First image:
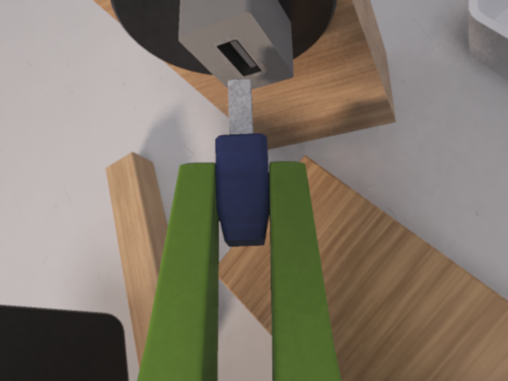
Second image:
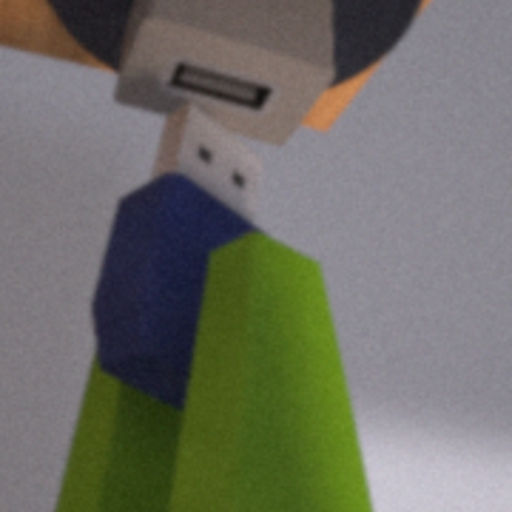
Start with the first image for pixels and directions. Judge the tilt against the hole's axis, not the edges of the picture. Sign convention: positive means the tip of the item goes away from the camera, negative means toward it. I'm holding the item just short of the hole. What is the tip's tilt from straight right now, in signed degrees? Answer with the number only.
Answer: -5.7
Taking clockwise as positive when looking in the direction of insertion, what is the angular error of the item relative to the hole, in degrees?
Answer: 25.0°
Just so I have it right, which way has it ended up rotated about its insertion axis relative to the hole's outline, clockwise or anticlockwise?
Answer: Clockwise
